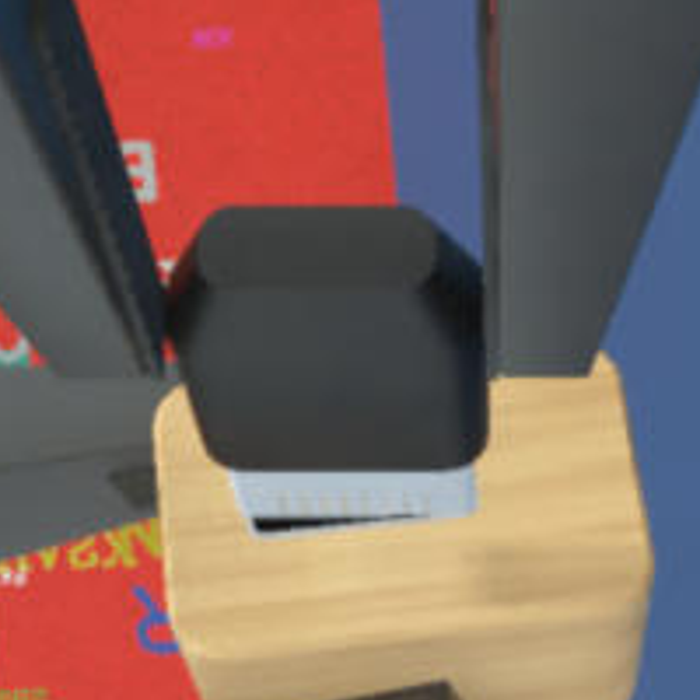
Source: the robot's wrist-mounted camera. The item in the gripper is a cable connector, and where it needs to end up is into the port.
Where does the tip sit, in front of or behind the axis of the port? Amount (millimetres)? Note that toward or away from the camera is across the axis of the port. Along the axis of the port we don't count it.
In front, 6 mm
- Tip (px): x=357, y=485
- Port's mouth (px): x=361, y=493
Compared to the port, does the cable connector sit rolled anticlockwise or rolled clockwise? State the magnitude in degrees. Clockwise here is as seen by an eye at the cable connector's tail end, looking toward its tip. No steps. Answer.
Clockwise, 7°
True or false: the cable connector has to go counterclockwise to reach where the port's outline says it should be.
True.
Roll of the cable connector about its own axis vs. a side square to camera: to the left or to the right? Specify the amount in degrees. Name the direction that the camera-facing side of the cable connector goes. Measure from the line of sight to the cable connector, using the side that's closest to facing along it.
Left, 10°
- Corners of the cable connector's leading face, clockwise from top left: x=242, y=455, x=475, y=455, x=475, y=516, x=238, y=517
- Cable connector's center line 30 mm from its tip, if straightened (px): x=321, y=262
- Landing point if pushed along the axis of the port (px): x=367, y=546
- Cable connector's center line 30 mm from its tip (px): x=319, y=262
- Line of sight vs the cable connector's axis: 31°
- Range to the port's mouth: 16.3 cm
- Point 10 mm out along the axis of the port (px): x=351, y=434
